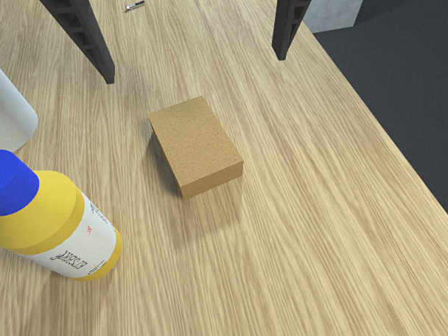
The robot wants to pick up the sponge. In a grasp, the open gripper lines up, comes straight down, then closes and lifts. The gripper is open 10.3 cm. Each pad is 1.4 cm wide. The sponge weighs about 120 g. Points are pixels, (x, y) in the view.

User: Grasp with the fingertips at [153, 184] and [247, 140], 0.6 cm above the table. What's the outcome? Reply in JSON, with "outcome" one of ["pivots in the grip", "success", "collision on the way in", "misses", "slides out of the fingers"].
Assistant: {"outcome": "success"}
